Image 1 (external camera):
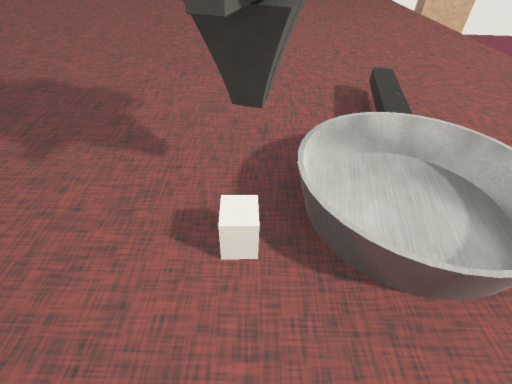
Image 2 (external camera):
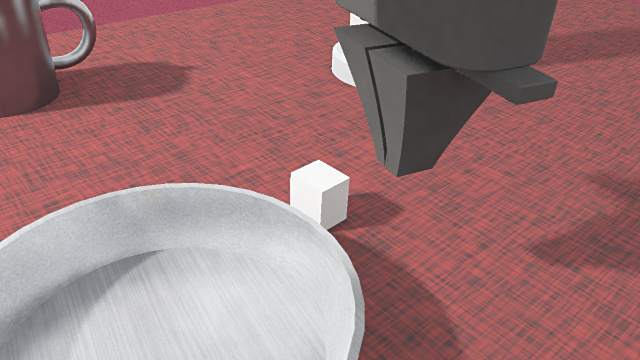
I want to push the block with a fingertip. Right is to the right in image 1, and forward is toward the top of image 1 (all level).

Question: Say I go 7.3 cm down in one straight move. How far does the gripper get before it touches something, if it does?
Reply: About 6.2 cm
